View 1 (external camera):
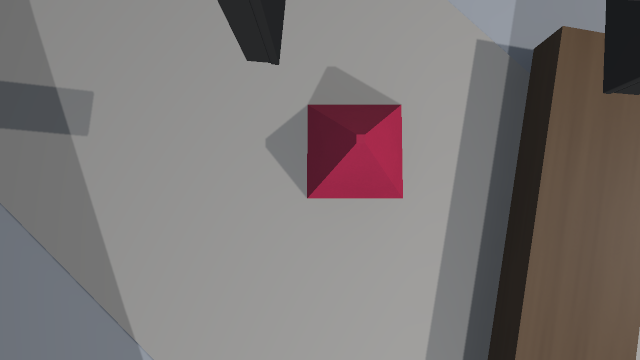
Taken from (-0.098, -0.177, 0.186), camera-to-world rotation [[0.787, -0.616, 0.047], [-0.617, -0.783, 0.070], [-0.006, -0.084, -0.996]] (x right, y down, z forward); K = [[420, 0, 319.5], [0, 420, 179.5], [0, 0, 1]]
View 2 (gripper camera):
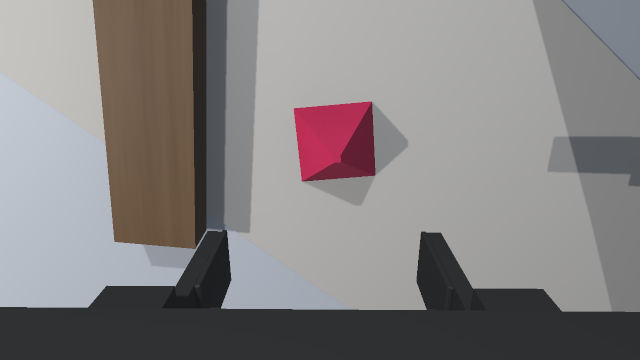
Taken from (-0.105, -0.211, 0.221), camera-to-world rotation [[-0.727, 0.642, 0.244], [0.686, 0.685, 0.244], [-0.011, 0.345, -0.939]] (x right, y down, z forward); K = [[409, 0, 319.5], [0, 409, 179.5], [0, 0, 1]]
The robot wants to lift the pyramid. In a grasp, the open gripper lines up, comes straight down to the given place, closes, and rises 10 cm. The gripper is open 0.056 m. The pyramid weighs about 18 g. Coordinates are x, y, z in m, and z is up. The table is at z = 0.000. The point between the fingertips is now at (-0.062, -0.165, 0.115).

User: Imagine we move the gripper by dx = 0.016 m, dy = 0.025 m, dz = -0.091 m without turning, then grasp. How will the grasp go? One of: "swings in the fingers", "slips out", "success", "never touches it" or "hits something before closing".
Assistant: never touches it
